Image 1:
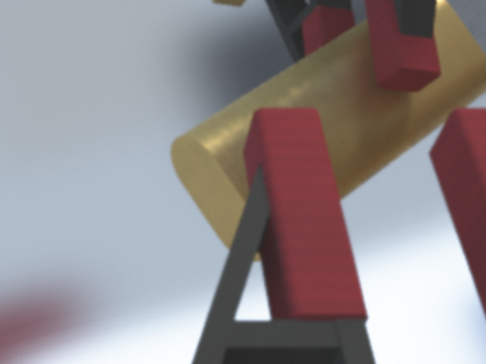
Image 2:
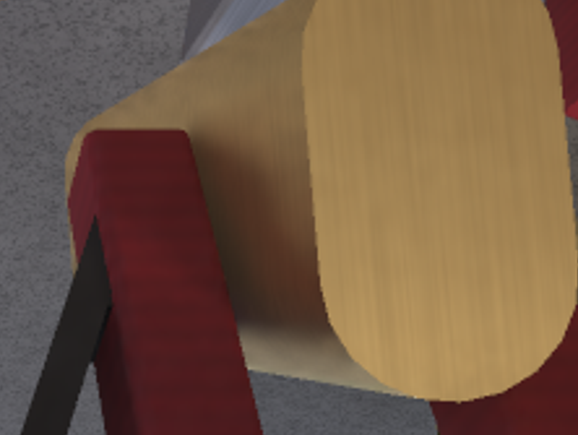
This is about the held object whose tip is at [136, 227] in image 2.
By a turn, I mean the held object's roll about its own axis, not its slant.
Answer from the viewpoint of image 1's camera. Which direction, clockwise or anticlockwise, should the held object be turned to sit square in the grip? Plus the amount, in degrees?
anticlockwise, 4 degrees
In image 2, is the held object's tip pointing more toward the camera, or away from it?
away
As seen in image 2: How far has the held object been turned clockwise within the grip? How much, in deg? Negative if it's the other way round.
-4
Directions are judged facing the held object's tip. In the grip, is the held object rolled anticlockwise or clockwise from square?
clockwise
